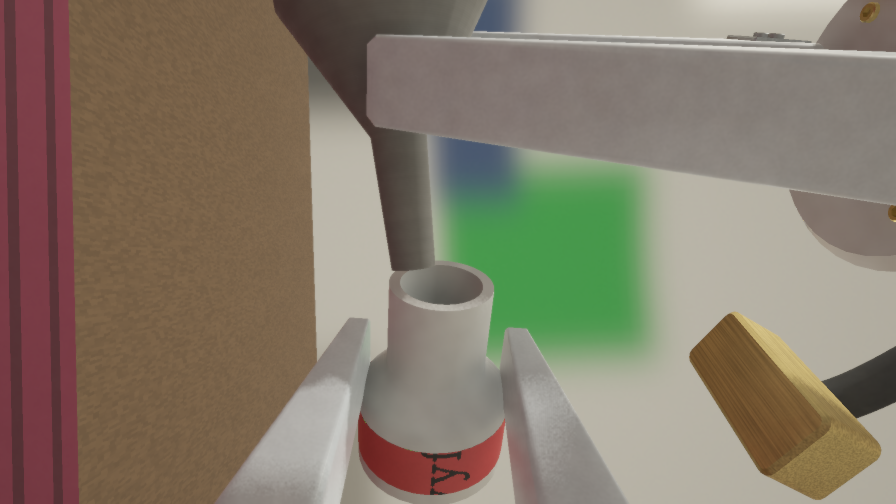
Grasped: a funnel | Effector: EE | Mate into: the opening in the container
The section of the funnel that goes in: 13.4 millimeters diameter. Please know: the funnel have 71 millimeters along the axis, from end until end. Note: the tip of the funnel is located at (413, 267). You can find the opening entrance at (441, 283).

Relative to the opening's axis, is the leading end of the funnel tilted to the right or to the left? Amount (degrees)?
right, 10 deg
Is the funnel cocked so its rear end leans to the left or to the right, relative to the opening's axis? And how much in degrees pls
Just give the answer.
left, 10 deg
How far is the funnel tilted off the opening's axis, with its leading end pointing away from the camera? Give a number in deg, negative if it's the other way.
-20
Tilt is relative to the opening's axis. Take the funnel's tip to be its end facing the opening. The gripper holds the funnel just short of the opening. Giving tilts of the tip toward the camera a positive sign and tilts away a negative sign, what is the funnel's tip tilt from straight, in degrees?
+20°
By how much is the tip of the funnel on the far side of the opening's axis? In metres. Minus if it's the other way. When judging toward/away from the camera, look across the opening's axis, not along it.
-0.0031
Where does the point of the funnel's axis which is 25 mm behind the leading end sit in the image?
(401, 164)
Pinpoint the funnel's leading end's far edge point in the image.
(415, 264)
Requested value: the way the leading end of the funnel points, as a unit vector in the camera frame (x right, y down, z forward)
[0.11, 0.99, 0.09]
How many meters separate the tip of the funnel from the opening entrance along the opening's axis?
0.0056 m
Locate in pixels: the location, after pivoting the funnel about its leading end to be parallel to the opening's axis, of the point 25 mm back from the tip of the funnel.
(418, 167)
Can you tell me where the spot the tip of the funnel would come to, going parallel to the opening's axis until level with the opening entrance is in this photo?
(412, 287)
